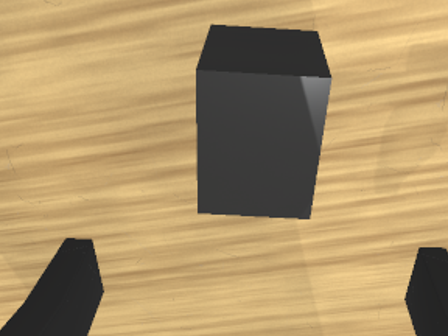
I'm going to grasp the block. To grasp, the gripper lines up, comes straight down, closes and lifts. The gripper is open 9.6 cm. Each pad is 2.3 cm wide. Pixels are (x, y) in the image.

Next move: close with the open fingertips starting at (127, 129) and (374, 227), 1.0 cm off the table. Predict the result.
It slips out as the fingers close.
